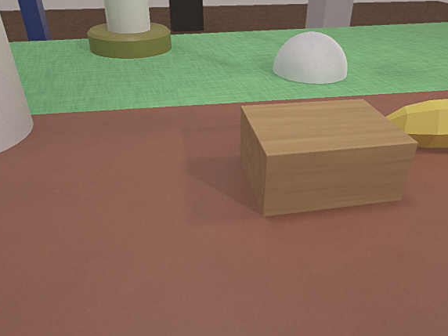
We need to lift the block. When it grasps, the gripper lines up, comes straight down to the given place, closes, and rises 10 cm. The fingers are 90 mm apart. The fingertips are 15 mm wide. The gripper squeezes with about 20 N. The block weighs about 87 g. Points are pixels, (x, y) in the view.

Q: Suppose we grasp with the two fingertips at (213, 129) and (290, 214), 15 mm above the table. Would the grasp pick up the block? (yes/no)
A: no
